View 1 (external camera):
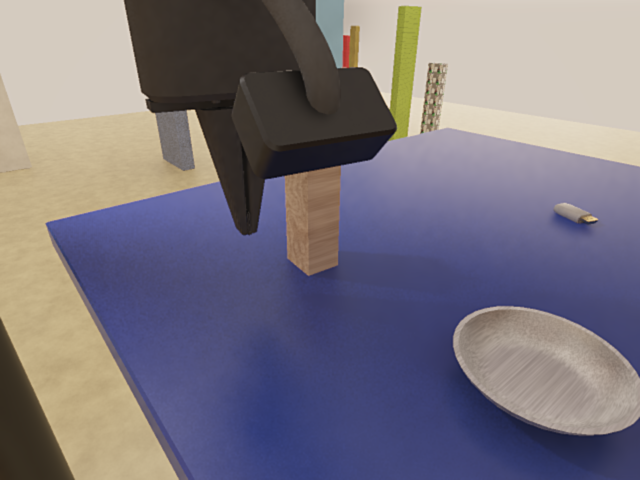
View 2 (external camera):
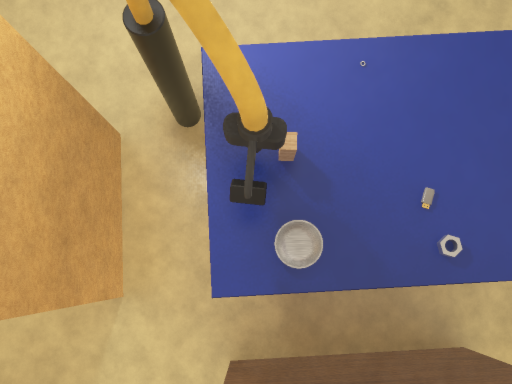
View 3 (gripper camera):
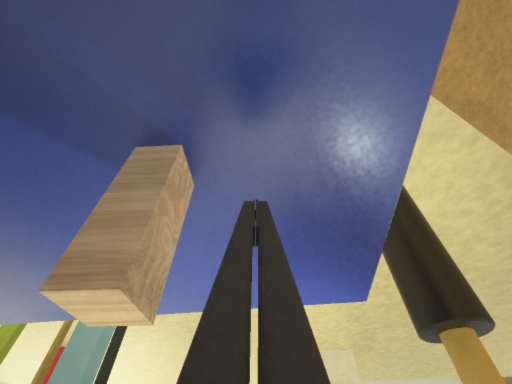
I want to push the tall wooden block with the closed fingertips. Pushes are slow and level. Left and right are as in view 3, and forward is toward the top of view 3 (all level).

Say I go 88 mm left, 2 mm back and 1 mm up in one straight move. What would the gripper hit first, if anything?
The tall wooden block

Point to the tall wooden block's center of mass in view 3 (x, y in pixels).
(142, 220)
